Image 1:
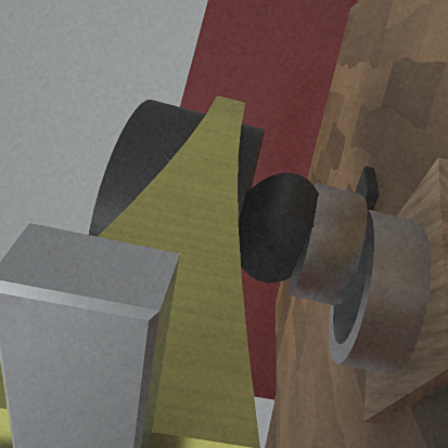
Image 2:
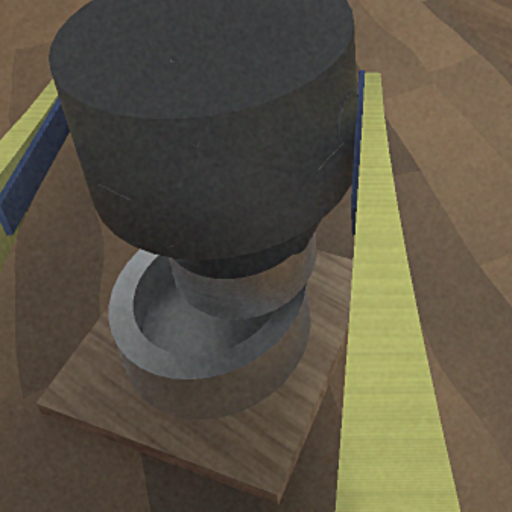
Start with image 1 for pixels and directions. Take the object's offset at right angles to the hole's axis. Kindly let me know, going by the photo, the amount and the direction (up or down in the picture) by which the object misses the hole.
Up, 9.0 mm
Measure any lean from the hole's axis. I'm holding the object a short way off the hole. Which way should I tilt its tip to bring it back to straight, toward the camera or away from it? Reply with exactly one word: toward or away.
away
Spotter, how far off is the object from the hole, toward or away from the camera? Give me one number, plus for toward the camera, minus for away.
+1.3 mm
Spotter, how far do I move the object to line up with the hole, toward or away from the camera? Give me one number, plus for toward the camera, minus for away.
-1.3 mm
